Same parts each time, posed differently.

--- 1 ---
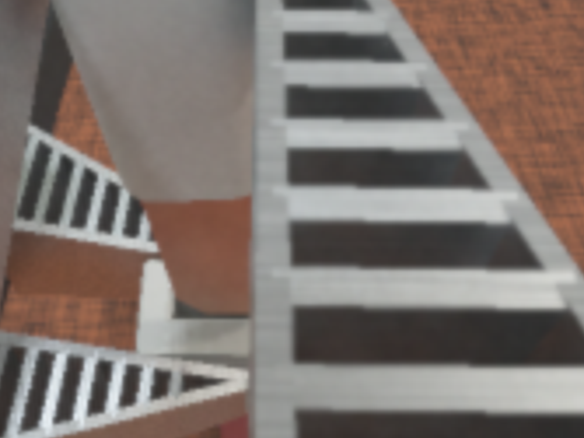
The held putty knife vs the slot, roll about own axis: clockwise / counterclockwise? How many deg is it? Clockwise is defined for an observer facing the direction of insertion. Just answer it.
Counterclockwise, 0.5°
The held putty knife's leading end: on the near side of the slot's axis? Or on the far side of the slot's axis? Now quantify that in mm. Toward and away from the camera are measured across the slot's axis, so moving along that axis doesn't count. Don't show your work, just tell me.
Near side, 2 mm
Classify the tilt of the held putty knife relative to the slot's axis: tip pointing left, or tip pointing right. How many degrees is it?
Right, 5.8°
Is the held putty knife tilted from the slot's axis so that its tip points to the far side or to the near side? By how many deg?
Near side, 3.5°
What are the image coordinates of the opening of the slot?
[231, 305]
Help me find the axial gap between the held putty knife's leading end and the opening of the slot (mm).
3 mm

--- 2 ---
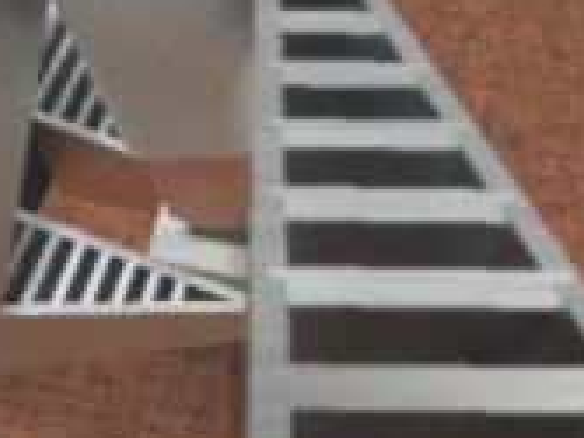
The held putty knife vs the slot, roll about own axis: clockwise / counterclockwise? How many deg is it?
Counterclockwise, 11.1°
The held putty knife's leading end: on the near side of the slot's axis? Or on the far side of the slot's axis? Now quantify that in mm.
Far side, 1 mm
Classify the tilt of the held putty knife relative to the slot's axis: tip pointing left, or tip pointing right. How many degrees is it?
Right, 3.8°
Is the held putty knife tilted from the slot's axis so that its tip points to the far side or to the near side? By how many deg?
Far side, 4.1°
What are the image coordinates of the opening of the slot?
[241, 232]
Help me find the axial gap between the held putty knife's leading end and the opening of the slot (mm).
2 mm

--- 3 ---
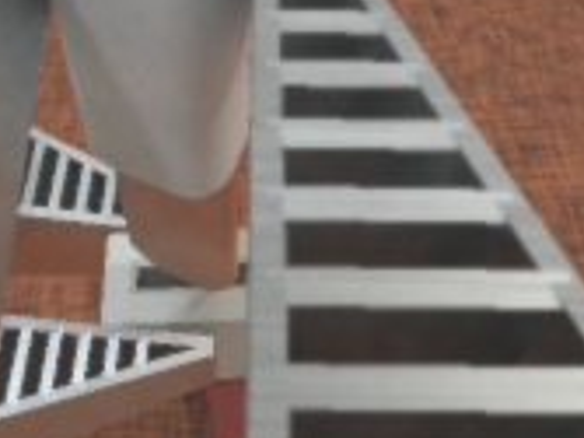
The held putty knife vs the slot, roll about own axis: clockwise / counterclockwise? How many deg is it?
Clockwise, 24.1°
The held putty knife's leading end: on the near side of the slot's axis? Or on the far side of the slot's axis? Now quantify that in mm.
0 mm
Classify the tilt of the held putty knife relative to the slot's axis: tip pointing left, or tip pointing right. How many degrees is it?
Left, 0.7°
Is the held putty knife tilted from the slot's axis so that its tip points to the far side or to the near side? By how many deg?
Near side, 1.0°
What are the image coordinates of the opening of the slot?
[195, 274]
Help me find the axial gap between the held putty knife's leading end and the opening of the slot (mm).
0 mm

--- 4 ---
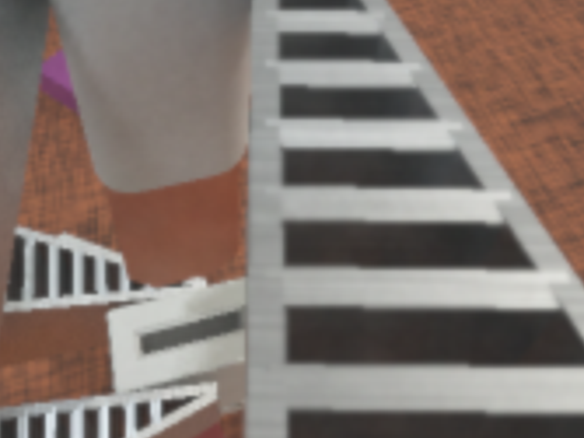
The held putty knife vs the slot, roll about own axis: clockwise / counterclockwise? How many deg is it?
0.0°
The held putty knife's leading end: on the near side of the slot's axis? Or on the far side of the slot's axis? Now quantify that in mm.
0 mm
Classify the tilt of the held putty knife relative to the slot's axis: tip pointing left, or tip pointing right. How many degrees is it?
0.0°
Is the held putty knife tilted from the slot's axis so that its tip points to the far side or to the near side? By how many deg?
Near side, 0.2°
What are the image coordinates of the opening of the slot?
[191, 330]
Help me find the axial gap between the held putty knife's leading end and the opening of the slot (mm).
27 mm

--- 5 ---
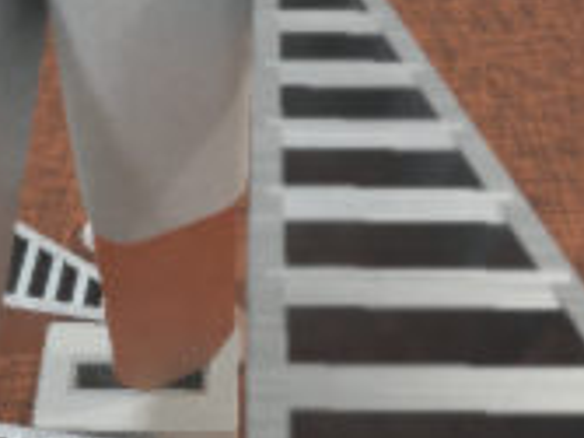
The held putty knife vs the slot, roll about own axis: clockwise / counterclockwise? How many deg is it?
Counterclockwise, 23.8°
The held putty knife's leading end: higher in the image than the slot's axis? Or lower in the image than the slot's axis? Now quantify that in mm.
0 mm
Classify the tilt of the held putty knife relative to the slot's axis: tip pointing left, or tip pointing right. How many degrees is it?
Left, 0.1°
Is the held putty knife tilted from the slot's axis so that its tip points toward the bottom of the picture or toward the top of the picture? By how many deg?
Down, 9.7°
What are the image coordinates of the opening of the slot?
[139, 374]
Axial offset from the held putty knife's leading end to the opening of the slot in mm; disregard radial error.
Hard to tell when looking along the axis: about 0 to 11 mm. A side view would settle it.

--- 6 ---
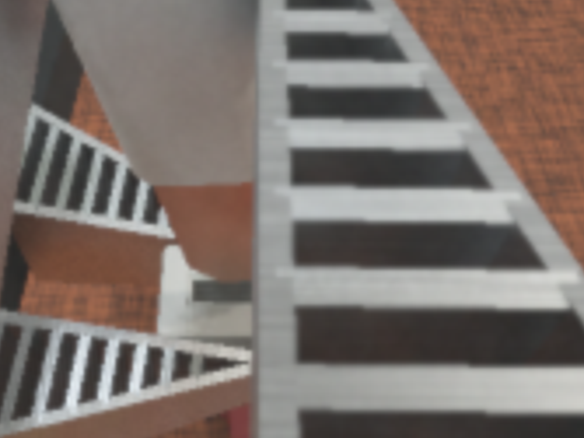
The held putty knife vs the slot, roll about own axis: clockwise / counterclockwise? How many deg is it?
0.0°
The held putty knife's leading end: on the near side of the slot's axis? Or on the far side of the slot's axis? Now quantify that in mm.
0 mm
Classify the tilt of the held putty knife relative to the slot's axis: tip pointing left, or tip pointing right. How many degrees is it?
Right, 7.1°
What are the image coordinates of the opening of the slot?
[249, 289]
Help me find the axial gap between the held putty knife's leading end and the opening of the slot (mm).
5 mm

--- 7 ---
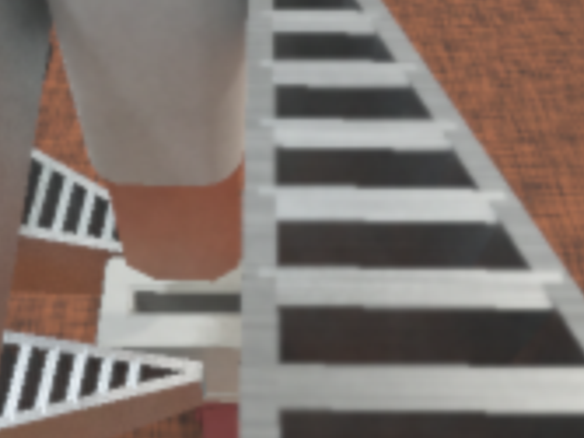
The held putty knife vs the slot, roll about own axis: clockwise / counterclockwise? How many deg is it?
0.0°
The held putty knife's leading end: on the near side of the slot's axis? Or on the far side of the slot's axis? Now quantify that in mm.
0 mm
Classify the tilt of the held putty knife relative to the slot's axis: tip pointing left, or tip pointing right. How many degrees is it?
0.0°
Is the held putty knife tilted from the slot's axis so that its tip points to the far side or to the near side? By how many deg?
0.0°
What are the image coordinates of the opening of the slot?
[187, 300]
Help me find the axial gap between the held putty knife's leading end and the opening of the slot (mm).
11 mm

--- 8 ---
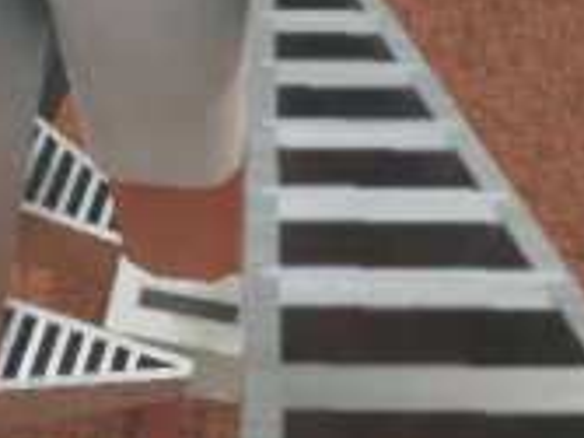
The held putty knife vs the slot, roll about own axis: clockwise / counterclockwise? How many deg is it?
Counterclockwise, 2.8°
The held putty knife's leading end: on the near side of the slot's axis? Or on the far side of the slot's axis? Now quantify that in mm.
Near side, 5 mm
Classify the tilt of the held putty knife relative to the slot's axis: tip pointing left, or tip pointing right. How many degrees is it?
Right, 6.8°
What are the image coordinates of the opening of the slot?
[188, 304]
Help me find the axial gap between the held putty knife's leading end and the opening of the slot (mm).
29 mm
